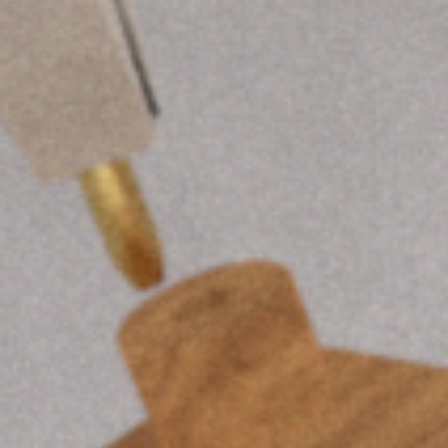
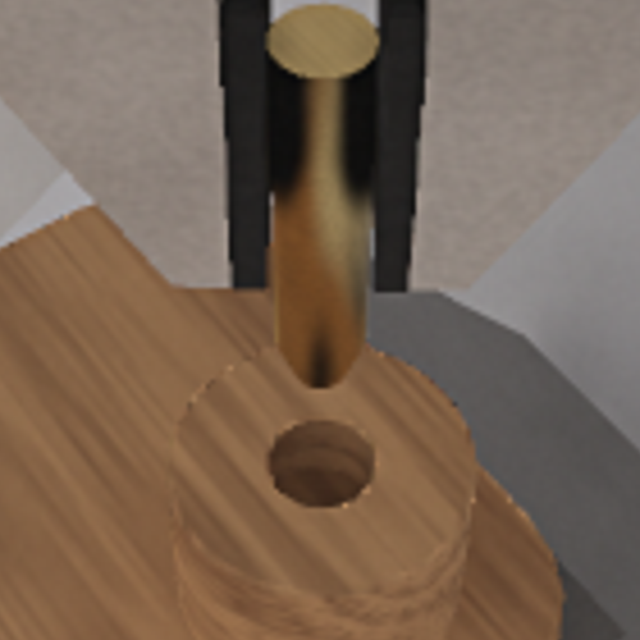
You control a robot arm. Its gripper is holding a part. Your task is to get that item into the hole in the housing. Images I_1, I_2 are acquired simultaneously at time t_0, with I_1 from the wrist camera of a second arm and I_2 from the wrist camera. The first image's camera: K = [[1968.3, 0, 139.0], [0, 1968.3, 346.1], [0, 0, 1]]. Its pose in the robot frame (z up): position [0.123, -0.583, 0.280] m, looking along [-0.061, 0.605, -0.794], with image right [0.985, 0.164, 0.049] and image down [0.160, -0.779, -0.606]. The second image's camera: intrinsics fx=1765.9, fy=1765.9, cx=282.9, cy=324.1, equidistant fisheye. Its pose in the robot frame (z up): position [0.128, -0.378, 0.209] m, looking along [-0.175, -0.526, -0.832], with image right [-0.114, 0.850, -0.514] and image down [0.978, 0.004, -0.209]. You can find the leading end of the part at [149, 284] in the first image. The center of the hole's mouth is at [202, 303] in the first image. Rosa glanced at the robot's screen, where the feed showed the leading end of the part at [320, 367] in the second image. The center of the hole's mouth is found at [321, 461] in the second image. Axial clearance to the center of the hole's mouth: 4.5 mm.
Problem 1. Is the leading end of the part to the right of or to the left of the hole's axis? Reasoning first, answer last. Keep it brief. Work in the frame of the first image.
Tip at [149, 284], hole at [202, 303]
Gap along the axis ≈ 4.5 mm
Pushed straight in, it lands at [163, 318]
Its miss has a component of 41.3 px left
Scale that way ≈ 8.66 px/mm
Offset = 41.3 / 8.66 = 4.8 mm
Final answer: Left
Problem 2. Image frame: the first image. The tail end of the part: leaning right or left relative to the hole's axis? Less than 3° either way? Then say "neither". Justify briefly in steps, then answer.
Tip at [149, 284]
10 mm back along its center line: [118, 206]
If it were straight, that would be at [117, 206]
The difference has a component of 0.8 px right
At about 8.85 px/mm, that's 0.8 / 8.85 = 0.1 mm
Its tail end leans asin(0.1 / 10) = 1° that way, so its tip points left
Final answer: neither
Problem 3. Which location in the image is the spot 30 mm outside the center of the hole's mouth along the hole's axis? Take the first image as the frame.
[105, 66]
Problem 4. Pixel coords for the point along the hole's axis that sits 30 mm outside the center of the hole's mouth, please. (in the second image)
[327, 159]
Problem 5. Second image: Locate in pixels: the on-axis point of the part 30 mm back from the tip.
[322, 46]
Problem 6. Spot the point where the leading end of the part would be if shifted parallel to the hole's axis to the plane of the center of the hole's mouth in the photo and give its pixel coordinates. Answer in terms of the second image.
[319, 405]
